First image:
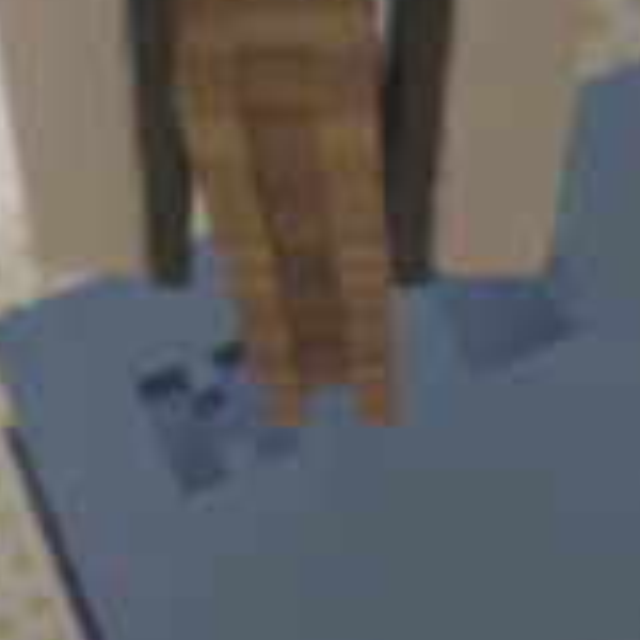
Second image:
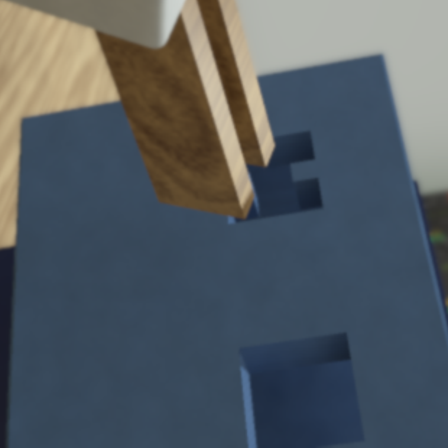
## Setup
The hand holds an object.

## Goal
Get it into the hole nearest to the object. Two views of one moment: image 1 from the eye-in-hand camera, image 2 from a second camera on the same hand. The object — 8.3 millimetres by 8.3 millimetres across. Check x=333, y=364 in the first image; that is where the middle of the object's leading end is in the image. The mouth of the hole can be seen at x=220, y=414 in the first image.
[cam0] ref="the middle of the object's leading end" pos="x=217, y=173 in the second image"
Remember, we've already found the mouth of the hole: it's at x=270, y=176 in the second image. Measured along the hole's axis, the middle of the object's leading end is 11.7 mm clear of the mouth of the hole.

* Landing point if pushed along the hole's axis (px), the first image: x=330, y=422
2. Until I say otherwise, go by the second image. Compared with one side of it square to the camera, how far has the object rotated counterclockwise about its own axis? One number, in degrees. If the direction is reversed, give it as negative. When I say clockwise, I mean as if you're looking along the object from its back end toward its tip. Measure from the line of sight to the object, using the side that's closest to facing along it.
-34
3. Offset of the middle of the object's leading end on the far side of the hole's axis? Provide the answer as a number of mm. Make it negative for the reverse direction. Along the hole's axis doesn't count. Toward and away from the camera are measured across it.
-6.2
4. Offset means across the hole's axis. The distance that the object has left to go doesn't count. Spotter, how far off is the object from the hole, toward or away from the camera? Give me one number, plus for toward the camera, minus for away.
+6.2 mm
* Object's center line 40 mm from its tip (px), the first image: x=287, y=84
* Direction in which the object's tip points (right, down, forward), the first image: [0.07, 0.39, 0.92]
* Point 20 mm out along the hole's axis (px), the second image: x=233, y=50
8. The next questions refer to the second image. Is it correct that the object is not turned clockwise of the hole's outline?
No
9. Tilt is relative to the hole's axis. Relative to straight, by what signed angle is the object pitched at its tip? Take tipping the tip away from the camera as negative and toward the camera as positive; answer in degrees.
+4°
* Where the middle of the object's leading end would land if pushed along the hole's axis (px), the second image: x=240, y=241
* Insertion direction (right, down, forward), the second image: [0.24, 0.70, 0.67]
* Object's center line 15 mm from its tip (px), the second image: x=180, y=60
